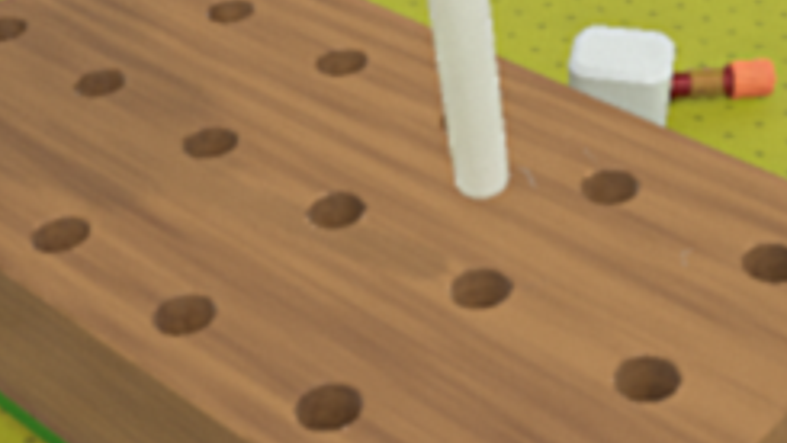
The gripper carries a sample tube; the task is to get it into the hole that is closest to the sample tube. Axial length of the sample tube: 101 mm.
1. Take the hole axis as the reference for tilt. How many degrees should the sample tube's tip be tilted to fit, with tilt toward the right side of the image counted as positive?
-1.8°
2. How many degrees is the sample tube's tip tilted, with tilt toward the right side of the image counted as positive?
1.8°
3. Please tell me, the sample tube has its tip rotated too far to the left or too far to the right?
Too far to the right.
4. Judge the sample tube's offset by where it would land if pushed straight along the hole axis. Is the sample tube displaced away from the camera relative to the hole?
No
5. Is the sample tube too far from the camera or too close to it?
Too close to the camera, by 1.8 mm.
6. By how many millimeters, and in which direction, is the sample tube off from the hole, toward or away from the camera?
1.8 mm toward the camera
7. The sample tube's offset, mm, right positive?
2.1 mm
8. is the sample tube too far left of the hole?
no
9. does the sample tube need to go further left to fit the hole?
yes
